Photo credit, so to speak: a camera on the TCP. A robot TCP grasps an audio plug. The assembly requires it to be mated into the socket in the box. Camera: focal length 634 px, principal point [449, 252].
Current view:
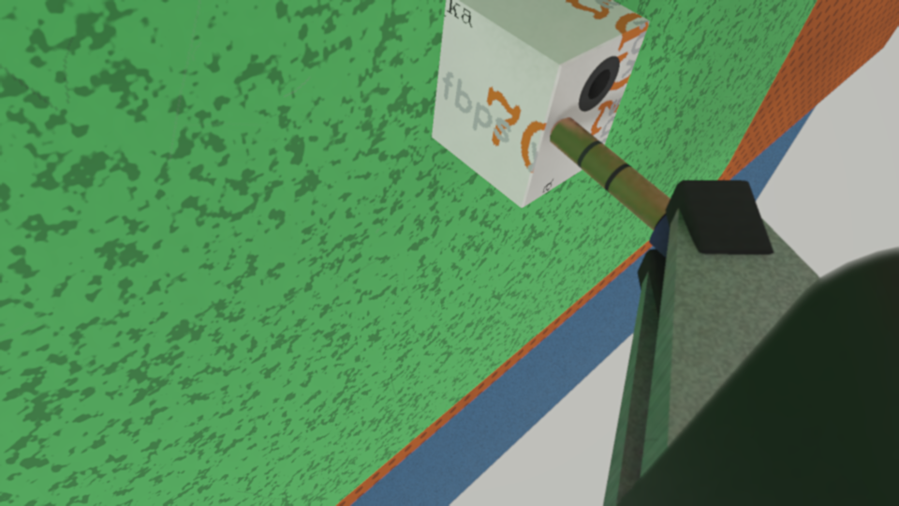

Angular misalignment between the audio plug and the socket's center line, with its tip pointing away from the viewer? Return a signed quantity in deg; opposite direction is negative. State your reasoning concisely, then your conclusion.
Tip at [558, 127]
20 mm back along its center line: [630, 188]
If it were straight, that would be at [637, 182]
The difference has a component of 2.0 px toward the viewer
At about 1.55 px/mm, that's 2.0 / 1.55 = 1.3 mm
Its rear end leans asin(1.3 / 20) = 4° that way, so its tip points away from the viewer
Answer: 4
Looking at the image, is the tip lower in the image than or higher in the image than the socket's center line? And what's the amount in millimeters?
lower, 11.6 mm
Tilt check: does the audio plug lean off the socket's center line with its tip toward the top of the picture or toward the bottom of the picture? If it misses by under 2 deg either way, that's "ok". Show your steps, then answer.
Tip at [558, 127]
20 mm back along its center line: [630, 188]
If it were straight, that would be at [637, 182]
The difference has a component of 8.0 px toward the bottom of the picture
At about 5.47 px/mm, that's 8.0 / 5.47 = 1.5 mm
Its rear end leans asin(1.5 / 20) = 4° that way, so its tip points toward the top of the picture
Answer: up
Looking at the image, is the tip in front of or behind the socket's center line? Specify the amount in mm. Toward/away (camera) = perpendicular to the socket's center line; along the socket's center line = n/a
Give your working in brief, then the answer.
Tip at [558, 127], socket at [599, 84]
Gap along the axis ≈ 1.9 mm
Pushed straight in, it lands at [551, 123]
Its miss has a component of 17.9 px toward the viewer
Scale that way ≈ 2.01 px/mm
Offset = 17.9 / 2.01 = 8.9 mm
Answer: in front, 8.9 mm
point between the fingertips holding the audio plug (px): [687, 230]
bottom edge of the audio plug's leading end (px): [551, 136]
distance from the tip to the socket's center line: 14.7 mm
